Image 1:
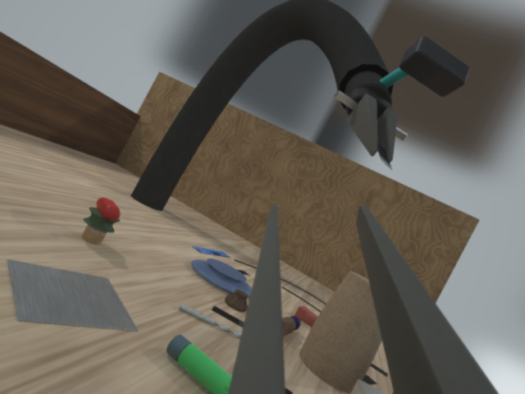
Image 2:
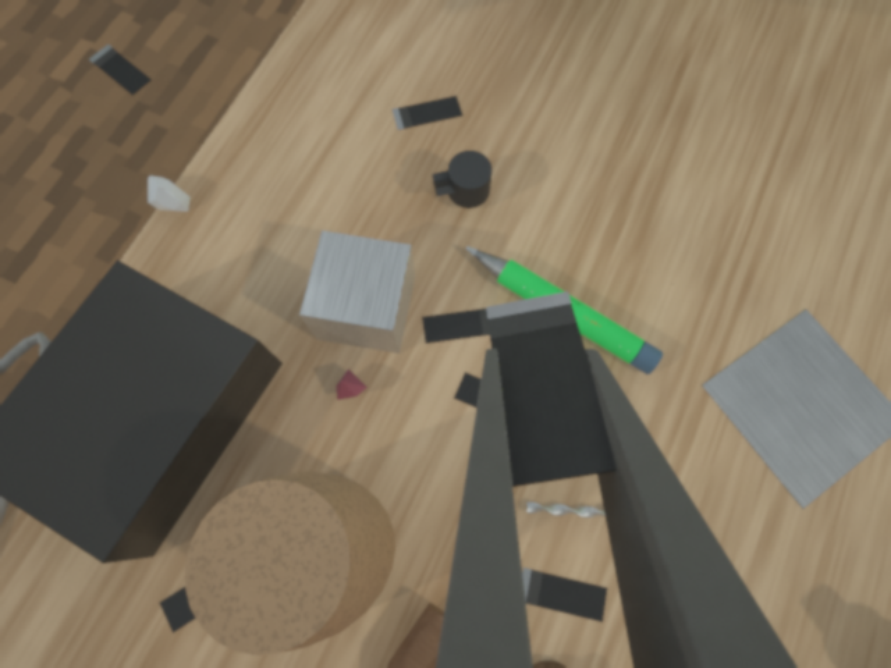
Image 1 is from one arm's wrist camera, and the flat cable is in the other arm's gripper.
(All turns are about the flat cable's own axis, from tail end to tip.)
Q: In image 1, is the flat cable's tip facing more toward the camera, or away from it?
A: Toward
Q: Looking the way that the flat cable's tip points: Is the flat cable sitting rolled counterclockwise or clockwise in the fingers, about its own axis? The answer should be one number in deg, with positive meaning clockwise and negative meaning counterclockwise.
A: -12
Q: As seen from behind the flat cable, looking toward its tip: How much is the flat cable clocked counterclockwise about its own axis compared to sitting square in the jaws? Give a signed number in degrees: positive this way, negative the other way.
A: 12
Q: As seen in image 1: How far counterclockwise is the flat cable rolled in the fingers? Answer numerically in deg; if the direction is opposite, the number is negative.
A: -12
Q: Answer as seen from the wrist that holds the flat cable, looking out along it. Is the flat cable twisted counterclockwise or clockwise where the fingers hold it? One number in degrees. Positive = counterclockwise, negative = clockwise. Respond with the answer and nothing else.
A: 12
